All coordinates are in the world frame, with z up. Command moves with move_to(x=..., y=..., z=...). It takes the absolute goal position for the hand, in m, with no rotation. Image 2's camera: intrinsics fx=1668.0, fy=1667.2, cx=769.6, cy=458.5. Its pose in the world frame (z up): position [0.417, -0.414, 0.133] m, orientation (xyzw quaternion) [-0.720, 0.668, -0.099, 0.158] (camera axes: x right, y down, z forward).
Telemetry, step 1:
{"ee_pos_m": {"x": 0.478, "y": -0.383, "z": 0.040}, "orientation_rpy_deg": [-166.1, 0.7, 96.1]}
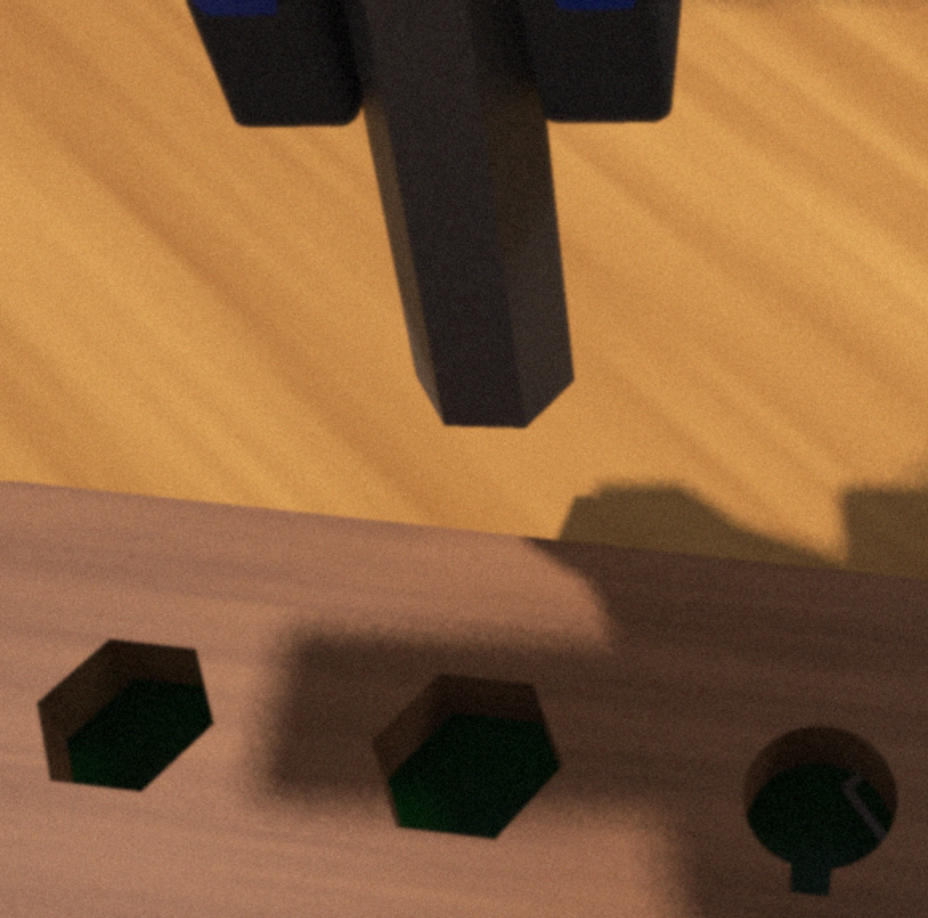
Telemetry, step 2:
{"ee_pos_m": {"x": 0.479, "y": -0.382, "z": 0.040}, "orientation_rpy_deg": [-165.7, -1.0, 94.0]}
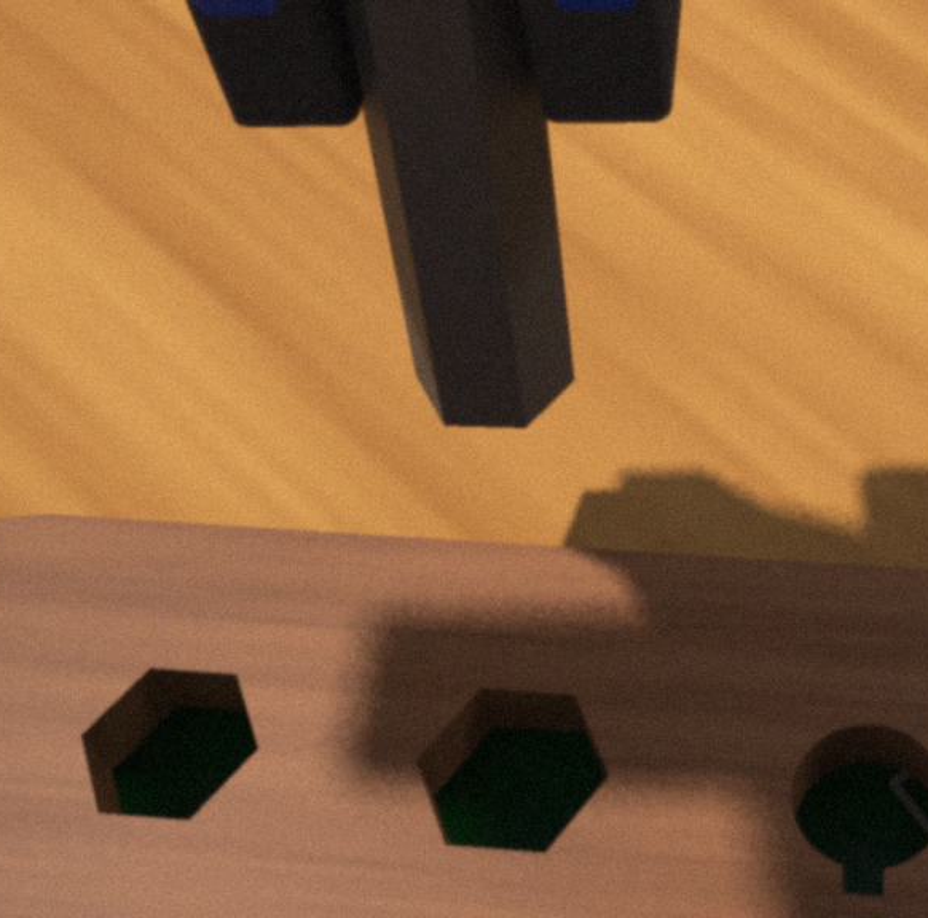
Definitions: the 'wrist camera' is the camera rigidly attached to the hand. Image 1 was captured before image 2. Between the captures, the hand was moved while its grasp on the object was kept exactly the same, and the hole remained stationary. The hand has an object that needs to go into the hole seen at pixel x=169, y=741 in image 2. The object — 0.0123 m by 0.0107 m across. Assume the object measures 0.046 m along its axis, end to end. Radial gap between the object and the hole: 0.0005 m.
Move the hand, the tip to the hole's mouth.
move_to(x=0.450, y=-0.362, z=0.039)

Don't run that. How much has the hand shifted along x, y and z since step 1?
{"x": 0.001, "y": 0.001, "z": 0.000}

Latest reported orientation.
[-165.7, -1.0, 94.0]
